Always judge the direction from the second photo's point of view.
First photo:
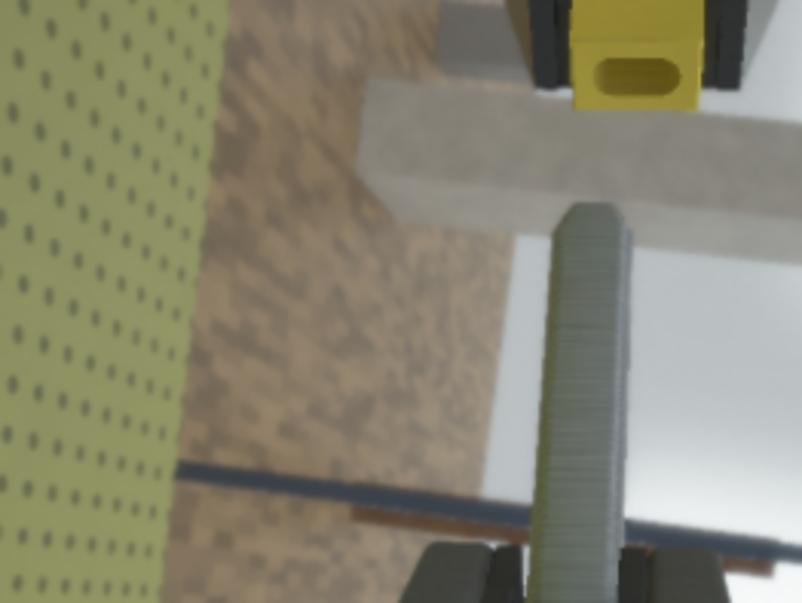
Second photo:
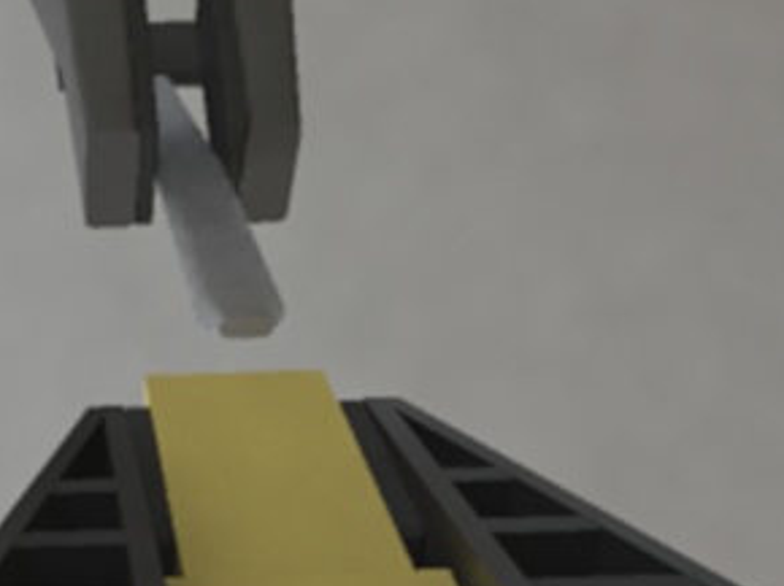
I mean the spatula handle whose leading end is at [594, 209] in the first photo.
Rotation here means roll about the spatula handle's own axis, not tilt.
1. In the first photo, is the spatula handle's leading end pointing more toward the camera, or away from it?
away
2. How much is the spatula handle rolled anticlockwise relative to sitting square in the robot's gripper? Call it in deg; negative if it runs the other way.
0
